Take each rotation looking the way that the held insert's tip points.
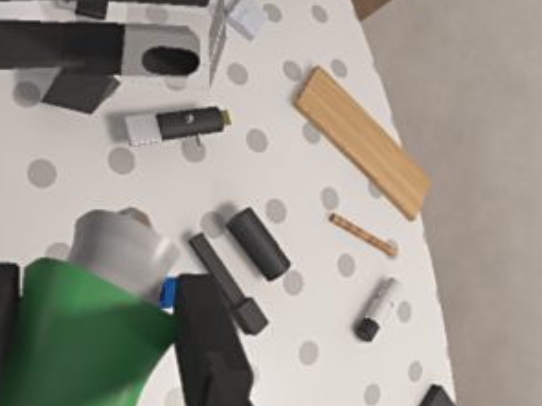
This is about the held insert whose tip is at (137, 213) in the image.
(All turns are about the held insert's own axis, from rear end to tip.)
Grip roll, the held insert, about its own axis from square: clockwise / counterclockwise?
Clockwise
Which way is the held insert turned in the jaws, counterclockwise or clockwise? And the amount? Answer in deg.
Clockwise, 23°
